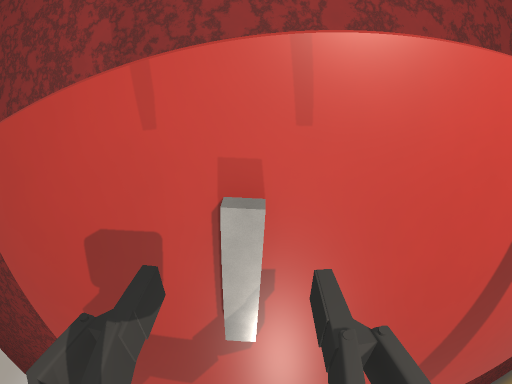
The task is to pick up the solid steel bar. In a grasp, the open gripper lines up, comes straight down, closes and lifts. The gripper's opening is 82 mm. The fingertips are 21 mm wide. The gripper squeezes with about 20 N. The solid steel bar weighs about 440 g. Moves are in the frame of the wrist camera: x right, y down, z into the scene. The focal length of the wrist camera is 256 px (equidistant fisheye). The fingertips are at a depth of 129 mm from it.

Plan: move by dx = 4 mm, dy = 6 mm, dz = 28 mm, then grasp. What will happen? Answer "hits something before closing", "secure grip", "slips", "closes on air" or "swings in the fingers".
closes on air

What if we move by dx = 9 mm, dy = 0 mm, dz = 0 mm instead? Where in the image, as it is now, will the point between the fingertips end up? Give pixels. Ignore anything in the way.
[252, 285]

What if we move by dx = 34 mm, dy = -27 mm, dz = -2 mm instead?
[301, 236]

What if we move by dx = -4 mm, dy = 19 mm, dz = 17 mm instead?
[231, 304]

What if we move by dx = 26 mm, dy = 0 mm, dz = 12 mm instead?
[281, 277]

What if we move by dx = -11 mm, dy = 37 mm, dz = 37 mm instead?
[224, 314]

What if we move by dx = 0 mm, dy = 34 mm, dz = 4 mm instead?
[236, 334]
